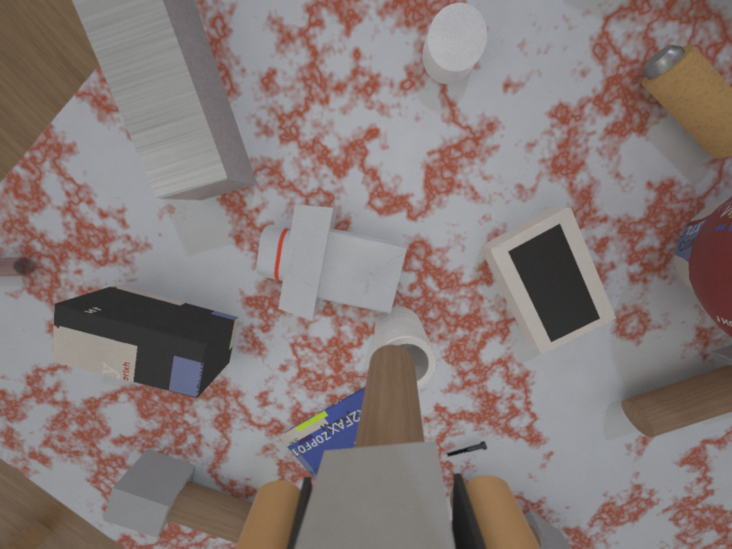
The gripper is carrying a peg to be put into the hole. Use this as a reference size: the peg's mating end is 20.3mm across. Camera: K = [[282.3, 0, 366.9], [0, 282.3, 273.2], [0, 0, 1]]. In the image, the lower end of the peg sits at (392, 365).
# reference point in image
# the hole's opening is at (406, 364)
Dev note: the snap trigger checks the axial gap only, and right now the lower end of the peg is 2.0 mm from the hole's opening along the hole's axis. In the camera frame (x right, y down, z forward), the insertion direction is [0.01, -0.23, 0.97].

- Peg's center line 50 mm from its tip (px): (389, 459)
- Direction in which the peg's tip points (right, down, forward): [0.10, -0.20, 0.97]
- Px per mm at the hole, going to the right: 2.2
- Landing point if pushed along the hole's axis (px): (391, 363)
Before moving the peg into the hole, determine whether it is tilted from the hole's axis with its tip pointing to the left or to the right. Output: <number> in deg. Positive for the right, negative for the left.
4.8
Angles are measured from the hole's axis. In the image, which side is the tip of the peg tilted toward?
Right
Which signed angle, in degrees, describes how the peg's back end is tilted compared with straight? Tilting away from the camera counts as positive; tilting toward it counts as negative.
-2.5°
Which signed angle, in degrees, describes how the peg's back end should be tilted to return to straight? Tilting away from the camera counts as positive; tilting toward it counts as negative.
+2.5°
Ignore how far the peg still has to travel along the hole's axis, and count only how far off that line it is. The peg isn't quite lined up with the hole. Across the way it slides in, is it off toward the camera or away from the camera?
toward
